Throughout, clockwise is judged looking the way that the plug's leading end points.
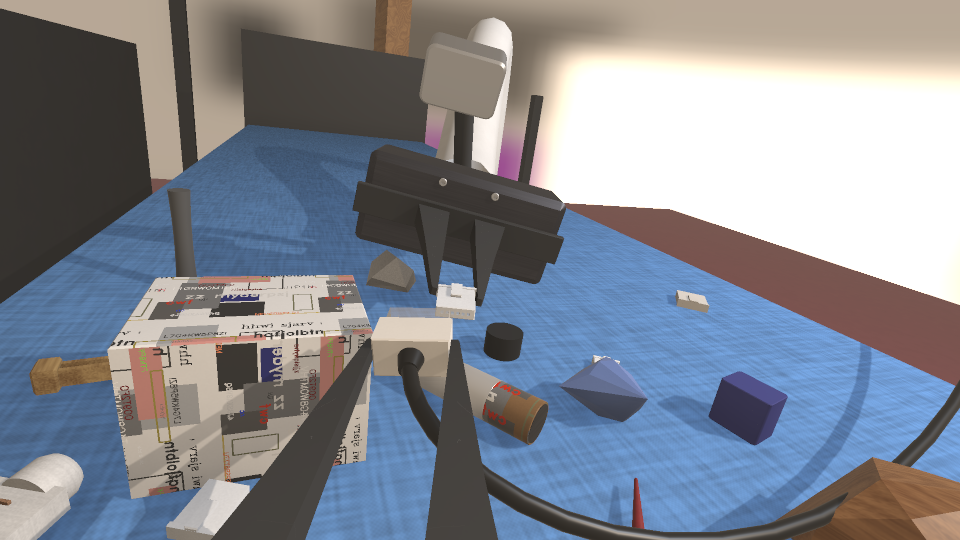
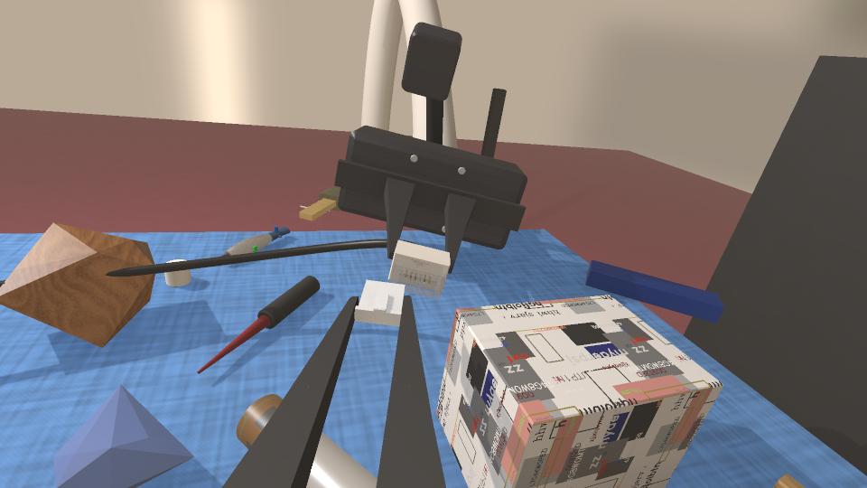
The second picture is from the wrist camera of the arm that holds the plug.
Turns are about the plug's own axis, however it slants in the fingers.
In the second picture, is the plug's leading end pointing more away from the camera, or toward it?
Away
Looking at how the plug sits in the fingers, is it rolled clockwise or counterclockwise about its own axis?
Clockwise
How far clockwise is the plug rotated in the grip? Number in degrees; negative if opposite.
9
